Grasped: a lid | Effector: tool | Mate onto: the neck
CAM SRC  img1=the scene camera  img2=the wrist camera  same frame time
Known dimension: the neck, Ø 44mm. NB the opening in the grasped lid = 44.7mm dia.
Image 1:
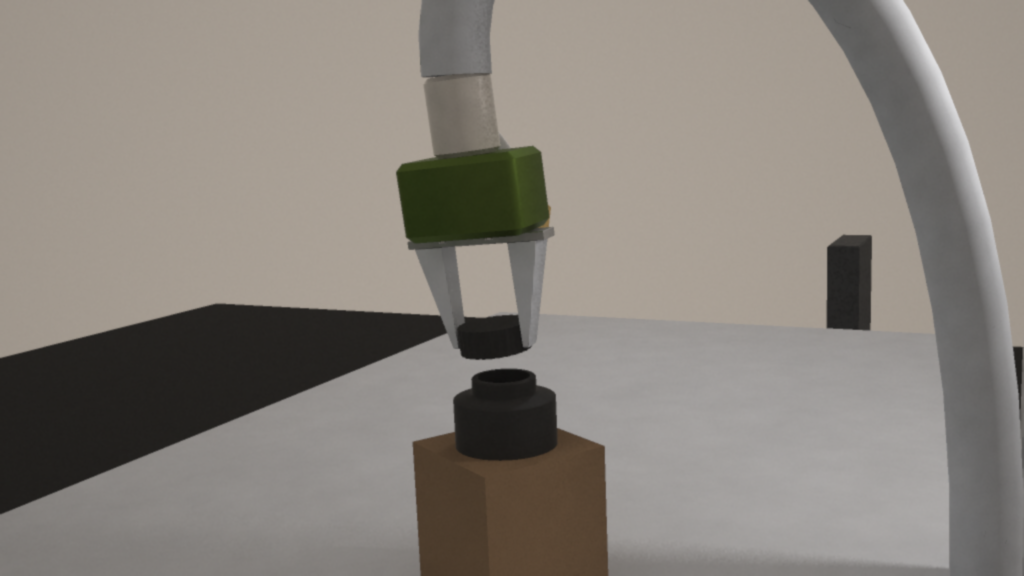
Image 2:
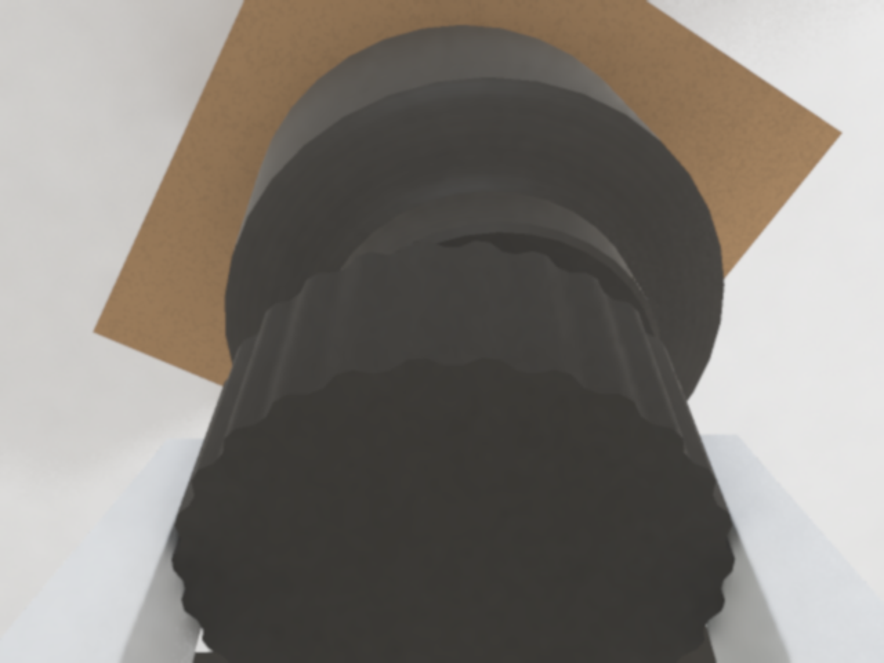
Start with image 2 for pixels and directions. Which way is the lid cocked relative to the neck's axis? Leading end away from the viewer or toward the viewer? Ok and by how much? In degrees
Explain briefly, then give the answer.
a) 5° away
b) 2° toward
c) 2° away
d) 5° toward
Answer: If it were straight, the lid would be seen about 38° from end-on
It's seen about 40° from end-on
Its tail end leans 40 - 38 = 2° away from the viewer, so its leading end points toward the viewer
So: b

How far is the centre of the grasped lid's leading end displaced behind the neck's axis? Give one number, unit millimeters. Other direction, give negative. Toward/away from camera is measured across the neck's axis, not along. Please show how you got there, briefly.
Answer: Image 2: leading end at [451, 446], neck at [491, 387]
Image 1: leading end at [496, 349], neck at [503, 376]
Let g be the gap along the axis, d the offset away from image 2's camera, and s the offset to the right in image 2
s ≈ -5.7 mm
In image 2 it looks 5.3 mm out along the axis: 0.56 g + 0.82 d + 0.04 s = 5.3
In image 1 it looks 17.9 mm out along the axis: 0.97 g - 0.24 d - 0.07 s = 17.9
Solving: g = 16.9 mm, d = -4.8 mm
So: -4.8

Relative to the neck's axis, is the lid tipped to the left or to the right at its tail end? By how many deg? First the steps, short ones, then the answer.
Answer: Leading end at [451, 446]
10 mm back along its center line: [452, 514]
If it were straight, that would be at [460, 510]
The difference has a component of 8.7 px to the left
At about 10.35 px/mm, that's 8.7 / 10.35 = 0.8 mm
Its tail end leans asin(0.8 / 10) = 5° that way, so its leading end points to the right
So: 5° left

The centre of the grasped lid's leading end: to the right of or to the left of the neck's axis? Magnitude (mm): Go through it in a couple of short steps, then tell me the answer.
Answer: Leading end at [451, 446], neck at [491, 387]
Gap along the axis ≈ 16.8 mm
Pushed straight on, it lands at [440, 363]
Its miss has a component of 45.8 px to the left
Scale that way ≈ 8.03 px/mm
Offset = 45.8 / 8.03 = 5.7 mm
So: 5.7 mm left
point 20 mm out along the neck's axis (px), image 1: [502, 347]
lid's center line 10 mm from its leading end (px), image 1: [494, 335]
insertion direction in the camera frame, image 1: [0.04, 0.99, 0.16]
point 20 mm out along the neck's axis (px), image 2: [514, 491]
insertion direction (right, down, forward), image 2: [-0.07, -0.50, 0.86]
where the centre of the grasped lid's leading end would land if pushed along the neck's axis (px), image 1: [497, 374]
